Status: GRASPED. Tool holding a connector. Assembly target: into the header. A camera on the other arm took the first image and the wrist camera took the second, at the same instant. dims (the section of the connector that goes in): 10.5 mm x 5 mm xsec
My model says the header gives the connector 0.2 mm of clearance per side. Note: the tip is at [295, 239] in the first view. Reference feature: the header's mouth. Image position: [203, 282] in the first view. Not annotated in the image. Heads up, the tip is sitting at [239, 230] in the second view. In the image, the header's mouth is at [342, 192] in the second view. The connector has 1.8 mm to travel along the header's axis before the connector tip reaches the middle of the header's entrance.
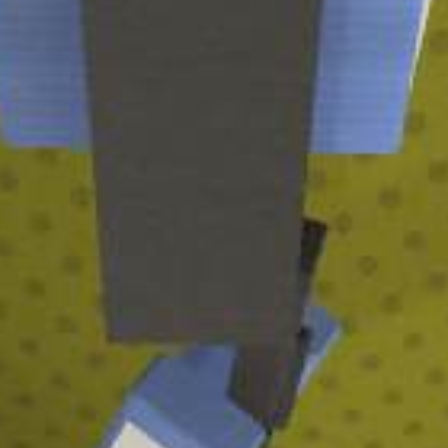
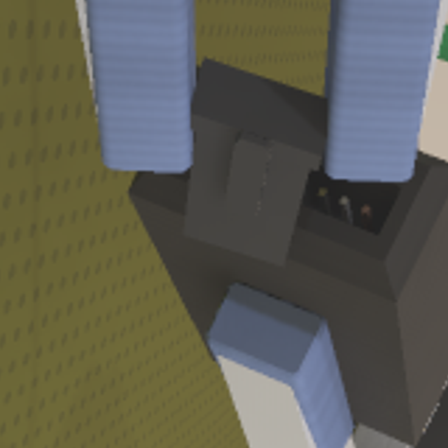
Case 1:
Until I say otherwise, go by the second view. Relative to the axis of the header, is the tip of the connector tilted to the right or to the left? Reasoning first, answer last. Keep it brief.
Tip at [239, 230]
10 mm back along its center line: [251, 166]
If it were straight, that would be at [218, 173]
The difference has a component of 33.8 px to the right
At about 10.81 px/mm, that's 33.8 / 10.81 = 3.1 mm
Its tail end leans asin(3.1 / 10) = 18° that way, so its tip points to the left
=> Left

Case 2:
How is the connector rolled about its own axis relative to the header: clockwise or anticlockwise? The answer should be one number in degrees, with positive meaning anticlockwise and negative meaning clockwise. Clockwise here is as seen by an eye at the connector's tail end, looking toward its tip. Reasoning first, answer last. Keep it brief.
Across its tip, its midline runs from [188, 214] to [288, 246]
Matched to the header, that would run from [193, 204] to [284, 256]
So it's rolled about 13° anticlockwise
=> +13

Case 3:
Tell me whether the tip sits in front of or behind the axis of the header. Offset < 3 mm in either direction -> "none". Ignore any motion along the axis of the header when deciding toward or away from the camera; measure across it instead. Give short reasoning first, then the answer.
The second view: tip at [239, 230], header at [342, 192]
The first view: tip at [295, 239], header at [203, 282]
Let g be the gap along the axis, d the offset away from the second view's camera, and s the offset to the right in the second view
s ≈ -11.1 mm
In the second view it looks -0.9 mm out along the axis: 0.52 g + 0.85 d + 0.07 s = -0.9
In the first view it looks -3.7 mm out along the axis: 0.74 g - 0.44 d + 0.51 s = -3.7
Solving: g = 1.9 mm, d = -1.3 mm
=> none

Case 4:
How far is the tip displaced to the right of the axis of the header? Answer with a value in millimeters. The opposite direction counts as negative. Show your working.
Tip at [239, 230], header at [342, 192]
Gap along the axis ≈ 1.8 mm
Pushed straight in, it lands at [242, 240]
Its miss has a component of 109.3 px to the left
Scale that way ≈ 9.87 px/mm
Offset = 109.3 / 9.87 = 11.1 mm
=> -11.1

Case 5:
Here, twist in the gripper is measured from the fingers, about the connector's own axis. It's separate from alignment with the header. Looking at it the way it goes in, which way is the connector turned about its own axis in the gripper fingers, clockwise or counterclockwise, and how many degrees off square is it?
12° clockwise

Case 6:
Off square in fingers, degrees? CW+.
+12°
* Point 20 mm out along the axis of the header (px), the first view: [201, 444]
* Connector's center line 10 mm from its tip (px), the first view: [268, 341]
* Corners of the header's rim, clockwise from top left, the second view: [306, 149], [402, 187], [378, 235], [283, 197]
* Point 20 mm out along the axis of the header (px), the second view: [317, 58]
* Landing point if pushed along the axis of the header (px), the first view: [297, 222]

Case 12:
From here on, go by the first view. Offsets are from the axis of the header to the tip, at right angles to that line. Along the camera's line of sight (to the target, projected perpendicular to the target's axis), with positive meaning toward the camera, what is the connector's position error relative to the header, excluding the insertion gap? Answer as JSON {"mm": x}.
{"mm": -7.8}

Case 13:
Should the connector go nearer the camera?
Yes
